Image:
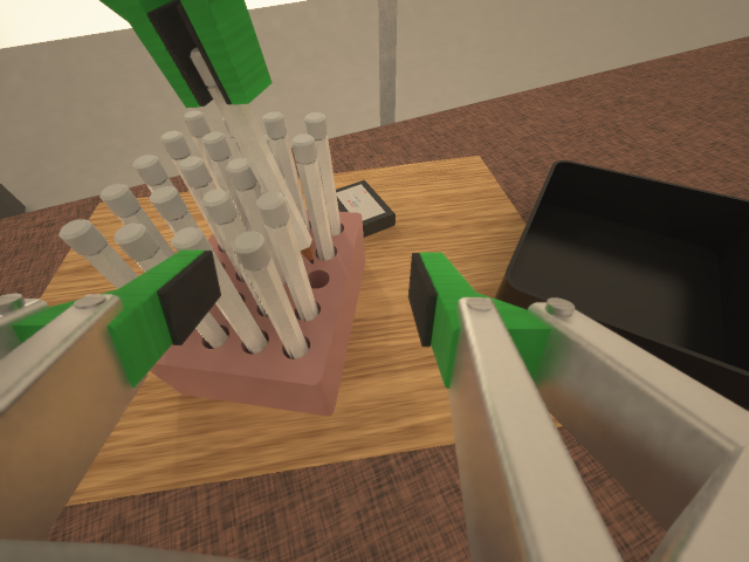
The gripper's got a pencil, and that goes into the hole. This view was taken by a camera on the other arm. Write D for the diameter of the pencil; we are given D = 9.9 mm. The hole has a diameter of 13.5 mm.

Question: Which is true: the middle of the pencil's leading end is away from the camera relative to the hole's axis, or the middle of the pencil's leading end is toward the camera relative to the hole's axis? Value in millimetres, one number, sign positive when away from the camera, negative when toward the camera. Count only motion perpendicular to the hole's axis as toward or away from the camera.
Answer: 1
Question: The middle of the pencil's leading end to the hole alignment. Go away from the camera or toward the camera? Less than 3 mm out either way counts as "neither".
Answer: neither
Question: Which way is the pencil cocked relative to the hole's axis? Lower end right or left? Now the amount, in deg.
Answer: right, 9 degrees
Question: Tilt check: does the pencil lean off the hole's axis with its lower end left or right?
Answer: right
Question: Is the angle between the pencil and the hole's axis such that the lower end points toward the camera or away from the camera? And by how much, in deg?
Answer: toward, 3 degrees
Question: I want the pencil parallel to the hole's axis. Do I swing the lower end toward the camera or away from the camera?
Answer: away
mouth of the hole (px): [317, 279]
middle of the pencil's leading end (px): [313, 263]
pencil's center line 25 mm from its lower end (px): [295, 228]
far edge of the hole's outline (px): [315, 270]
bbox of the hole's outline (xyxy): [305, 270, 329, 288]
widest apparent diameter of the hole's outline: 24 px
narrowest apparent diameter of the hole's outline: 18 px
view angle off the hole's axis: 41 degrees
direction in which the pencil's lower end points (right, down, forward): [0.21, 0.61, 0.76]
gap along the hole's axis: 12 mm
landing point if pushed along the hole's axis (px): [316, 277]
